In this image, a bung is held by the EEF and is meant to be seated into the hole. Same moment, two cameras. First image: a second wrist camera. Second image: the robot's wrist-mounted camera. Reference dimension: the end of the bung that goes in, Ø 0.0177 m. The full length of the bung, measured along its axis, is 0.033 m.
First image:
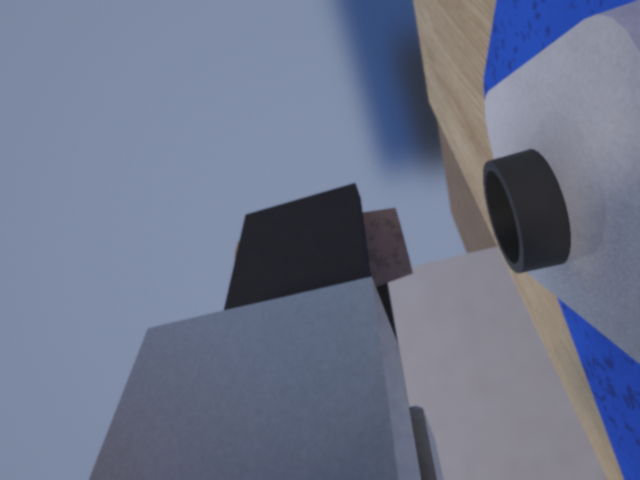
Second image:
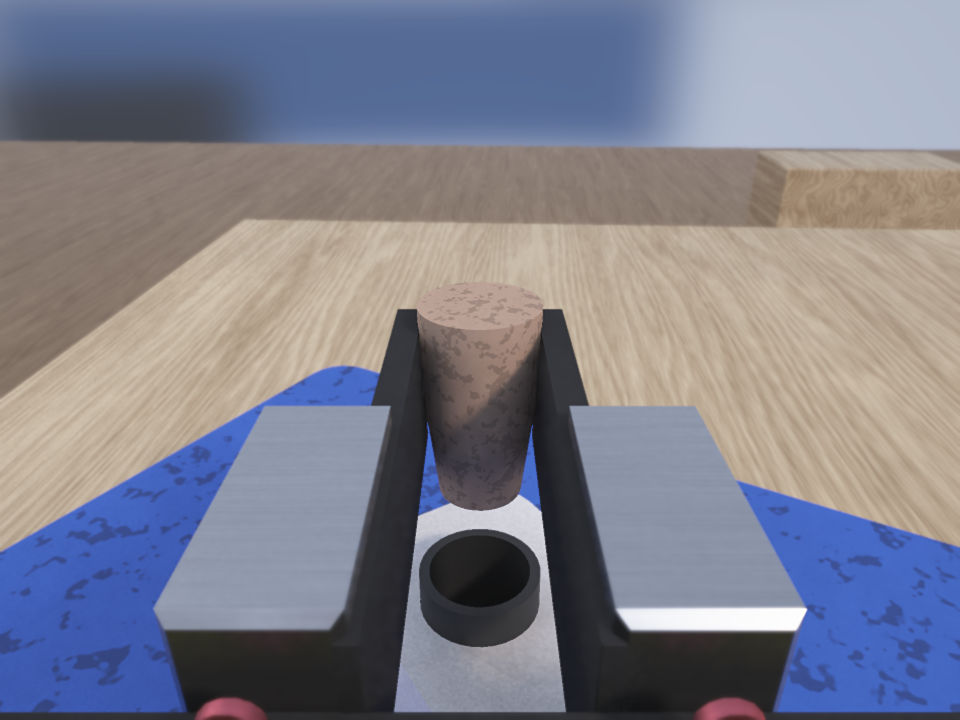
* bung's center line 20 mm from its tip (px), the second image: (480, 380)
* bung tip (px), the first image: (404, 240)
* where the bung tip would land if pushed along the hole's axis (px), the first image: (500, 216)
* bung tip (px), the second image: (480, 484)
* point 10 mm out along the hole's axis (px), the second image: (479, 525)
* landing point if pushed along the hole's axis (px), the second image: (480, 568)
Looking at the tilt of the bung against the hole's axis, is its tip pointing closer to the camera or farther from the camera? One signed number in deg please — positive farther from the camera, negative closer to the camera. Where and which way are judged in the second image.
+0.1
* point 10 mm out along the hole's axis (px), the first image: (447, 230)
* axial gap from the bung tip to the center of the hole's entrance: 19 mm
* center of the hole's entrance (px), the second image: (479, 569)
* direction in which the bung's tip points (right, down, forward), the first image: [0.94, -0.25, -0.22]
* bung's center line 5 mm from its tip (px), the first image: (379, 246)
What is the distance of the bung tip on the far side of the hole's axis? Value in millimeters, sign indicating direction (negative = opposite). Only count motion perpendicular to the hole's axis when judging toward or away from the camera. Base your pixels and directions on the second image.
0
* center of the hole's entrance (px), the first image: (501, 217)
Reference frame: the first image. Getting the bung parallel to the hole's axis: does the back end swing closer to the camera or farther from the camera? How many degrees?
0.0°
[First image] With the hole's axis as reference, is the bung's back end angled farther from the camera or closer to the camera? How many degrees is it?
0.0°
